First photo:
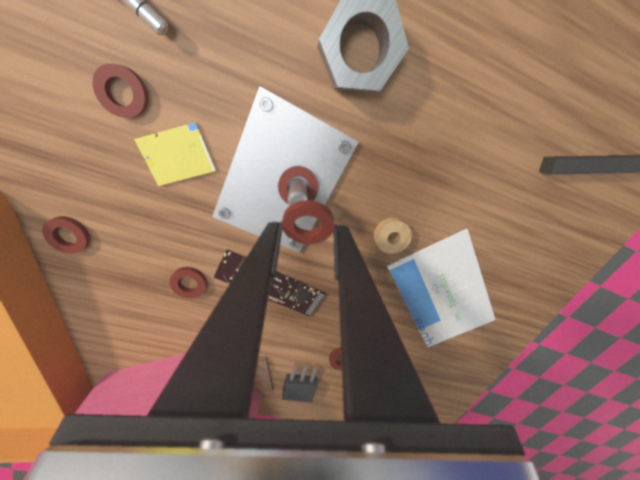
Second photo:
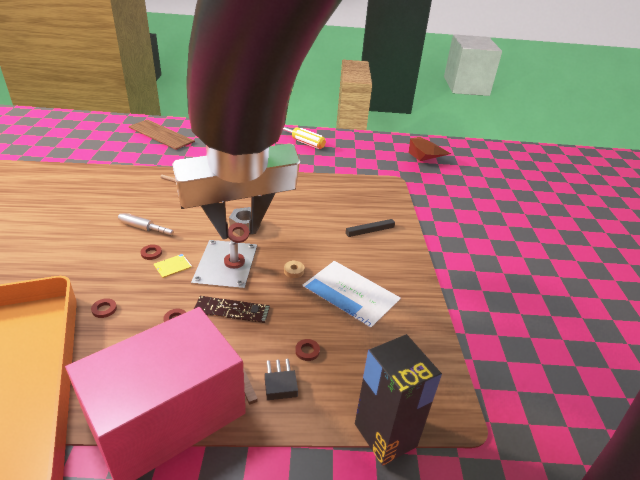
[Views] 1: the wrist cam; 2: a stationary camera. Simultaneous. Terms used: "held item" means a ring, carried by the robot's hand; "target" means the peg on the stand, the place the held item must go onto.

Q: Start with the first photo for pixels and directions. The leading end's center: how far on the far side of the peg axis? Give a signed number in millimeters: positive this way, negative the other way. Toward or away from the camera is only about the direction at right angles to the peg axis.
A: 4.2
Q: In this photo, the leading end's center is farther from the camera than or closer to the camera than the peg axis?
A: farther
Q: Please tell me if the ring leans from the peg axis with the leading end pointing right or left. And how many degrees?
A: right, 4 degrees
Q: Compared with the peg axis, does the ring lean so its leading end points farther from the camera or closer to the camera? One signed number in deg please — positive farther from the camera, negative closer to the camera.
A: -21
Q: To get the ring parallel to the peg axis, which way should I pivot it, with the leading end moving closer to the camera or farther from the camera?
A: farther
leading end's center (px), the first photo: (308, 219)
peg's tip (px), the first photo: (297, 201)
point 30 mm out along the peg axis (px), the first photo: (296, 228)
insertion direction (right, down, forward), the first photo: [-0.06, -0.44, 0.90]
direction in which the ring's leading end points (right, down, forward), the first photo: [0.01, -0.73, 0.68]
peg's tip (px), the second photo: (233, 241)
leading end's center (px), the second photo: (238, 233)
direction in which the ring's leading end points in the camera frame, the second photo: [-0.13, 0.53, 0.84]
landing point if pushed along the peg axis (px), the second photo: (238, 242)
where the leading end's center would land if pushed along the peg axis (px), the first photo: (307, 210)
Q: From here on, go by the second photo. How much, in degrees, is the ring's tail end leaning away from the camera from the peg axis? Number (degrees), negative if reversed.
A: -21
